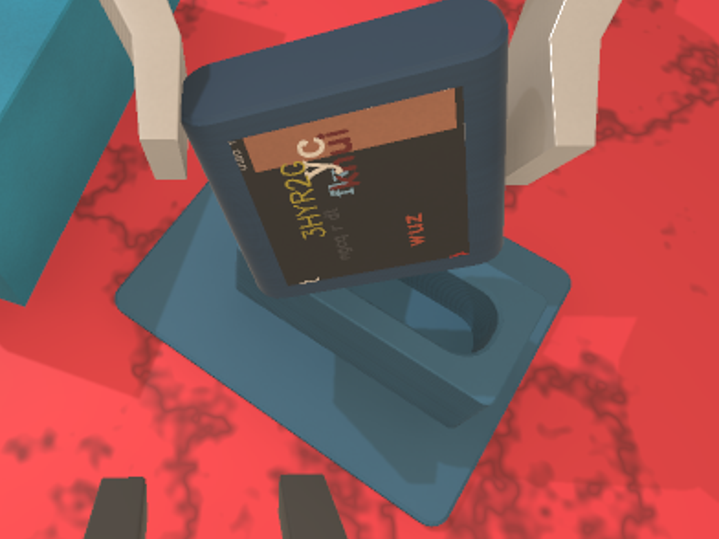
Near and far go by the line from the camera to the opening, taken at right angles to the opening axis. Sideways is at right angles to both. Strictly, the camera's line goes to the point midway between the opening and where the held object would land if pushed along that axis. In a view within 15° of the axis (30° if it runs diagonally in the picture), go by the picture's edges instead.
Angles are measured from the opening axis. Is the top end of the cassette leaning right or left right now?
Left
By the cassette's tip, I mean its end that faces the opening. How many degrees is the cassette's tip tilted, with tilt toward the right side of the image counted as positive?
21°
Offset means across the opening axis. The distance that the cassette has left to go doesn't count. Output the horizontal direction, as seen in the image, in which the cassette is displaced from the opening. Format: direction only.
left
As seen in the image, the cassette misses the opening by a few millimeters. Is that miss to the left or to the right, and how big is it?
To the left, 4.3 mm
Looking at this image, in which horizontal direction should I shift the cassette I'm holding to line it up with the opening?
To the right.
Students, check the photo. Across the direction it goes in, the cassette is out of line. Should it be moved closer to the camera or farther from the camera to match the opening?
Farther
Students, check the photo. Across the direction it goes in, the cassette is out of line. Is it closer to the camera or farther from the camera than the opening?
Closer
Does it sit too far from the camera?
No.
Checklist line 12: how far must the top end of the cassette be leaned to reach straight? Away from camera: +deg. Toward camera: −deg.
-2°
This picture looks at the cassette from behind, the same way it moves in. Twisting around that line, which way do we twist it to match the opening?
Clockwise.
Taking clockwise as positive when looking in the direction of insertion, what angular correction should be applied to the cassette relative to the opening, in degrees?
38°
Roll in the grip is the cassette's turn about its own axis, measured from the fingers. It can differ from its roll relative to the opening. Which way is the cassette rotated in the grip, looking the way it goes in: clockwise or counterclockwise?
counterclockwise
